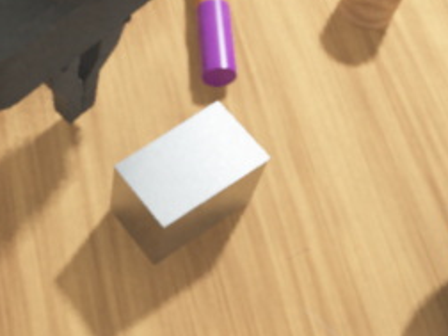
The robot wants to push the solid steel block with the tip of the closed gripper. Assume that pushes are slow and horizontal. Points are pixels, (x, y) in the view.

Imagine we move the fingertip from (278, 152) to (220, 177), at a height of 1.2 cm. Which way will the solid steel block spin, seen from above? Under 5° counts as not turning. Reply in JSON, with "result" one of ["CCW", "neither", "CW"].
{"result": "neither"}

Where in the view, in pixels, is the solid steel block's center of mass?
(185, 184)

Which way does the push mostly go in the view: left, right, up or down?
left
